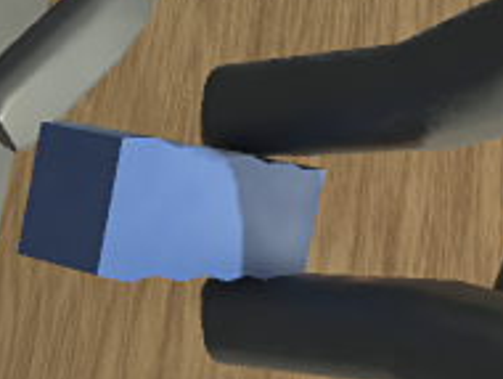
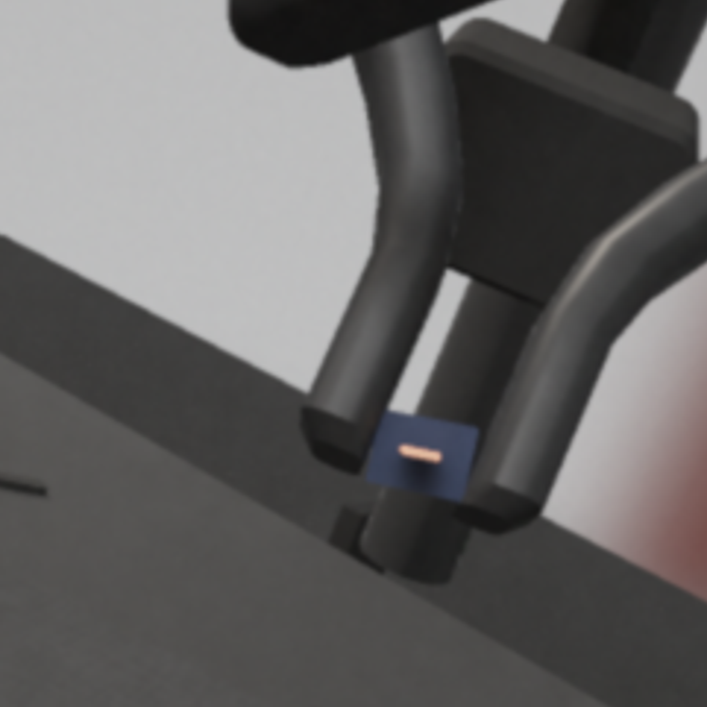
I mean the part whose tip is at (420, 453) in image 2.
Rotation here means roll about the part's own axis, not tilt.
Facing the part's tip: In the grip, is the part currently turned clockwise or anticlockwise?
Anticlockwise
